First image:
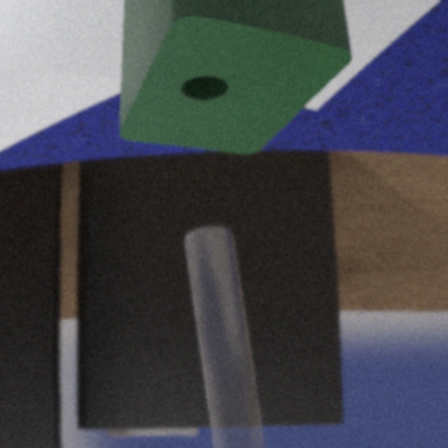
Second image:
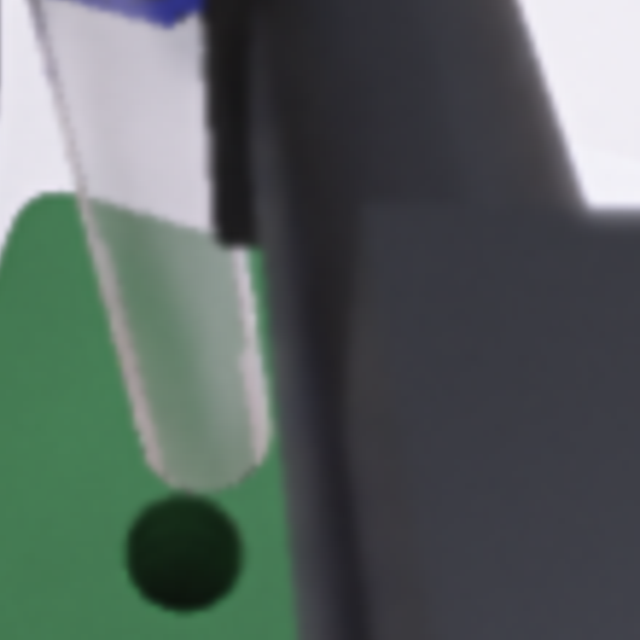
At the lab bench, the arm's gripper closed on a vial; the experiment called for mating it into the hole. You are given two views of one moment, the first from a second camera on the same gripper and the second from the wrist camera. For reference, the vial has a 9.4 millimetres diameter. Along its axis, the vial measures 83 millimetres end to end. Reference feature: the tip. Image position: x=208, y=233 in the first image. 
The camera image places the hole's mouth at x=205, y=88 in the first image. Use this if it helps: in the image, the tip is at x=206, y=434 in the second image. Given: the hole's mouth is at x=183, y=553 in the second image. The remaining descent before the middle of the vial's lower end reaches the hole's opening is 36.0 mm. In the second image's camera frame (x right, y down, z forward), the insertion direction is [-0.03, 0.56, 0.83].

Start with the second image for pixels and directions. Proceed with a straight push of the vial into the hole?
No. Swing the vial's rear end 6.7 degrees to the right, pivoting on its tip. Move the vial 1 mm to the left and 4 mm further from the camera. Then push it straight in.
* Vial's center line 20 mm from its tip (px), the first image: x=222, y=332
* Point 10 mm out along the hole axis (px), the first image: x=206, y=127
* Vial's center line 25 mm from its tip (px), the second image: x=177, y=290
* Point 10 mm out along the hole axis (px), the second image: x=187, y=511
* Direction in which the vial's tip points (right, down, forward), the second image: [0.08, 0.55, 0.83]
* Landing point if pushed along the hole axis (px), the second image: x=186, y=597
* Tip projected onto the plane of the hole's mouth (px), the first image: x=204, y=80
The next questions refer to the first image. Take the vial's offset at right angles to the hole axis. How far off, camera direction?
4 mm too close to the camera.
